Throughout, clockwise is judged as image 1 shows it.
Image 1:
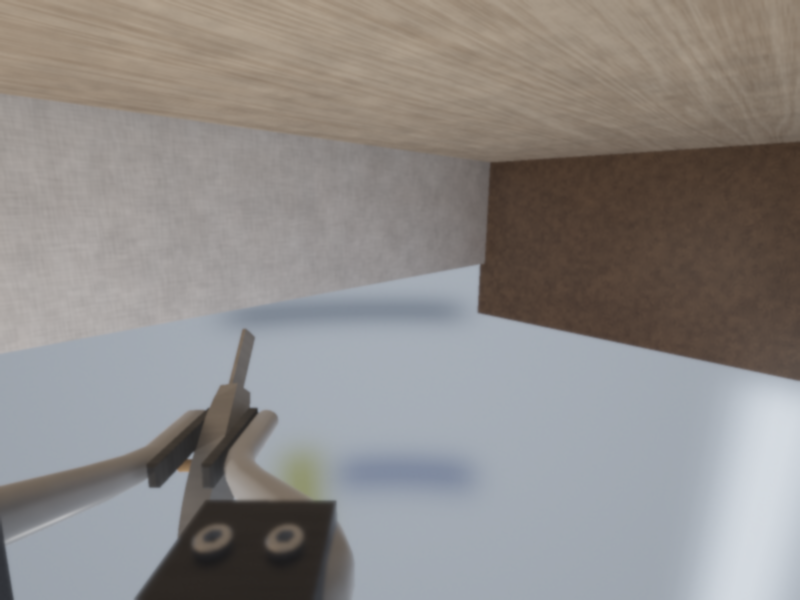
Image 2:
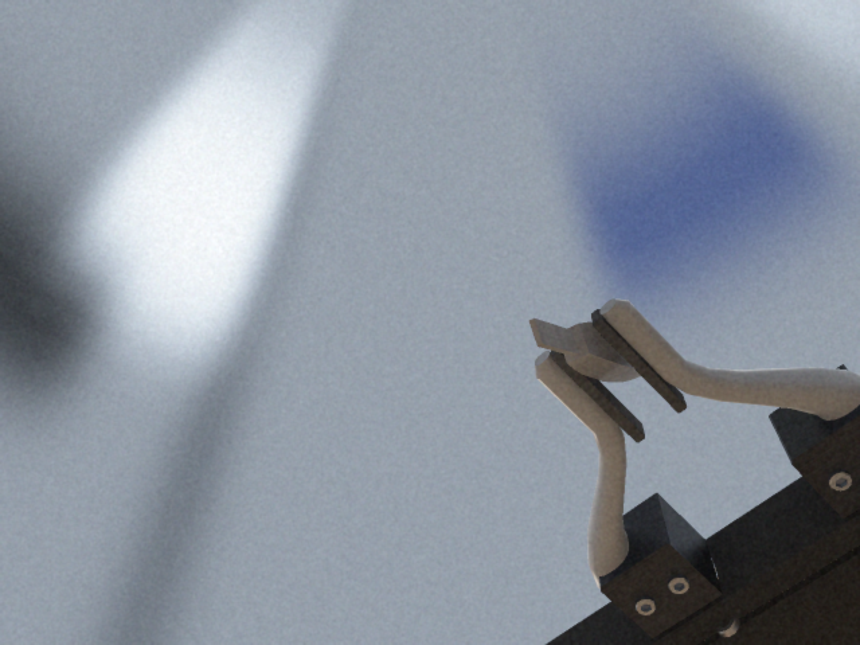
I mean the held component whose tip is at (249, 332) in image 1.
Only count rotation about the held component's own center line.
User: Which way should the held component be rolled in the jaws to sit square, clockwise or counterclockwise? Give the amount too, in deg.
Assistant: 14 deg clockwise
